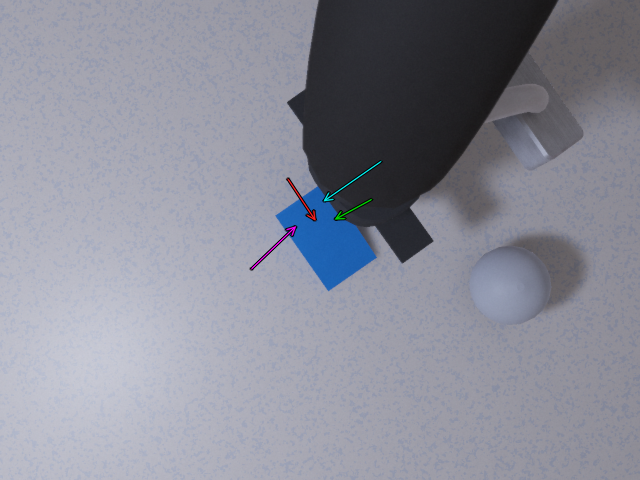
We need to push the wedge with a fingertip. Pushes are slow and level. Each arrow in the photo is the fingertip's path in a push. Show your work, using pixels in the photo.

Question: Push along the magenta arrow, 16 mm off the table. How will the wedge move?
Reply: Center of mass: (320, 227)
Path: (251, 268) to (295, 227)
Looking along the push, its line passes 12 mm left of the center of mass.
Pushing on the left turns it clockwise.
Answer: It slides, and turns clockwise by about 5° (seen from above).
